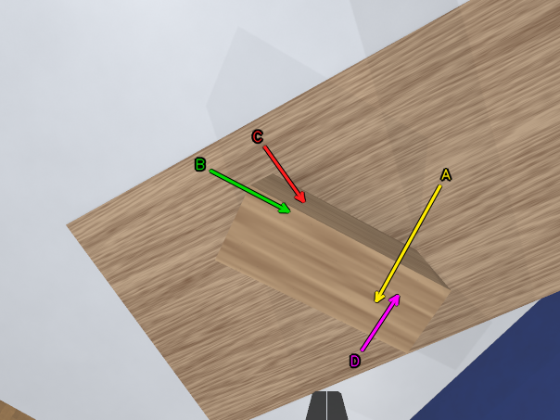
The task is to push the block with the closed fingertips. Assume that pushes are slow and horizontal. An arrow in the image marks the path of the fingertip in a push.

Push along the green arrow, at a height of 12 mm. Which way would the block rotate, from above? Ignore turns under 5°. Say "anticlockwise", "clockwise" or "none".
none
